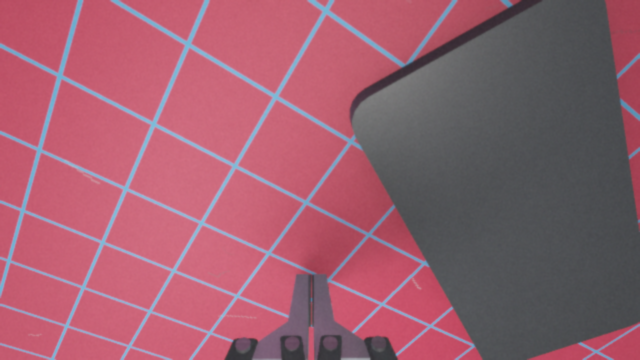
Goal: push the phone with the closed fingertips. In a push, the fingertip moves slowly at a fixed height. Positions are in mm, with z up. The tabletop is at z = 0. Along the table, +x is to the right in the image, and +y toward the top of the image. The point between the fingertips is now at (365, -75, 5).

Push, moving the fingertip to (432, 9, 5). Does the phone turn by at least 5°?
Yes.
